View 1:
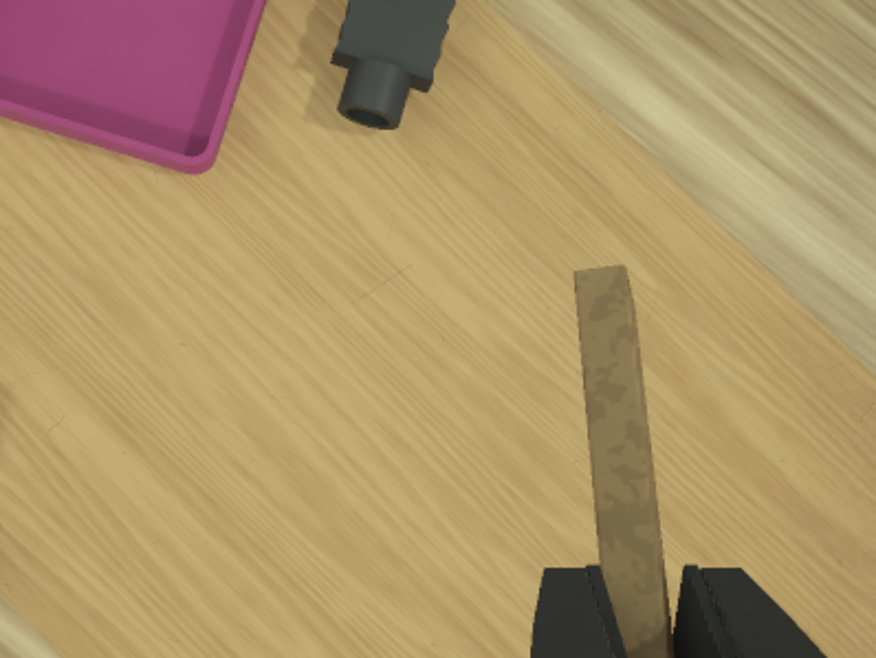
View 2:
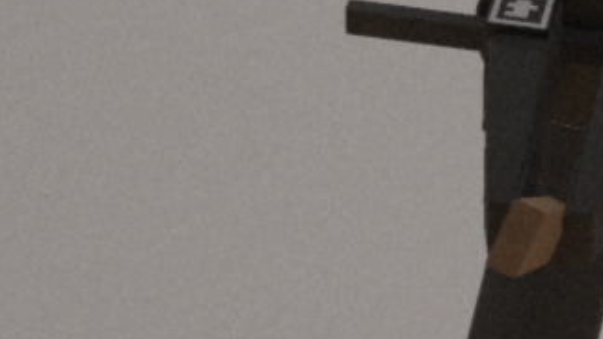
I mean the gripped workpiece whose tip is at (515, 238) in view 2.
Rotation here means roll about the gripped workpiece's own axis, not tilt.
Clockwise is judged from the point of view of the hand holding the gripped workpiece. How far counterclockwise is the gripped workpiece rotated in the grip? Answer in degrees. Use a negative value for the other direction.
+18

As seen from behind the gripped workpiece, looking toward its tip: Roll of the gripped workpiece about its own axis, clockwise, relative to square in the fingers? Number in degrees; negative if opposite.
-18
